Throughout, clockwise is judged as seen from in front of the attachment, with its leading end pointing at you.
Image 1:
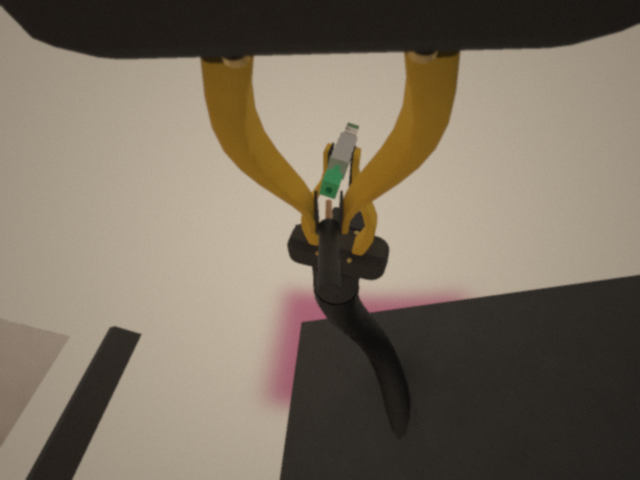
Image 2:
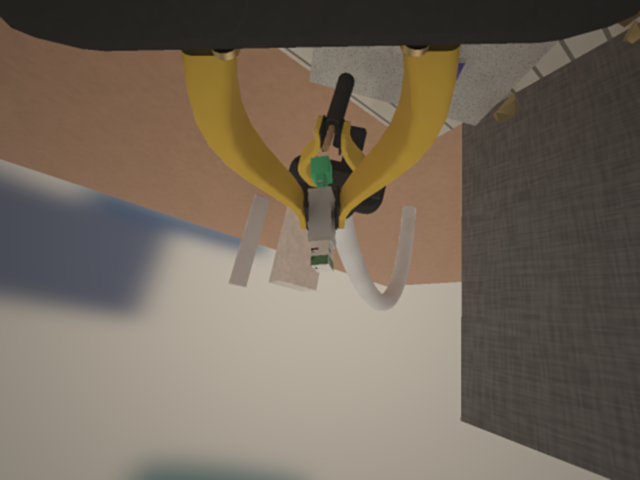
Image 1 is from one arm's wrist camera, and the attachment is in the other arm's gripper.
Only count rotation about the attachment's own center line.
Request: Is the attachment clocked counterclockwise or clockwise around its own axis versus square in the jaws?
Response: clockwise
